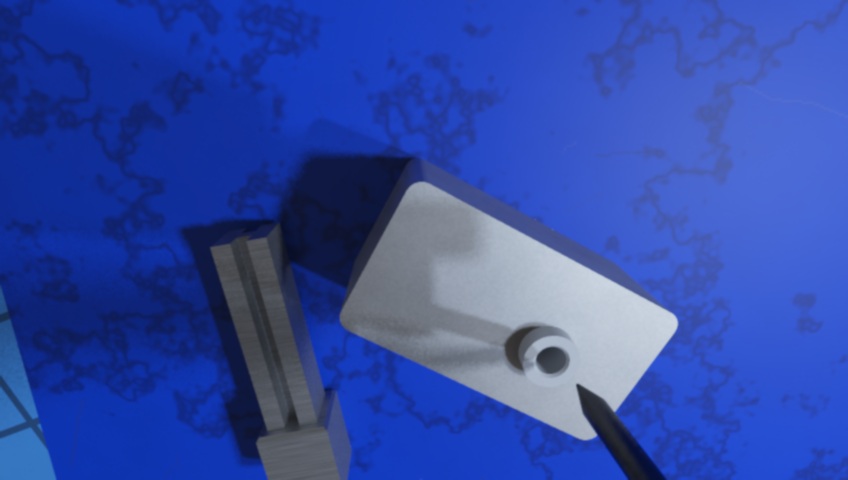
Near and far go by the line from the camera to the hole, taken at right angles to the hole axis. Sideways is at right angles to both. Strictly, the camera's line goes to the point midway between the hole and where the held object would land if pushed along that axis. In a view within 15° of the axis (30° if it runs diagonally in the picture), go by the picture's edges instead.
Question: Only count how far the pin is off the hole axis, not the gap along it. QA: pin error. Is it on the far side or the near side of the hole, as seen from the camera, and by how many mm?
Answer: Far side, 2.2 mm

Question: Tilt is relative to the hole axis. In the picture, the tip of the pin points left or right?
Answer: left

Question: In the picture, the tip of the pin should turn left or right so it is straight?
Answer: right

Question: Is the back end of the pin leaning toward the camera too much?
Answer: No

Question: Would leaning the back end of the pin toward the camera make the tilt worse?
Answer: No

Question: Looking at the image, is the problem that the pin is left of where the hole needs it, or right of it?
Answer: It's right of it.
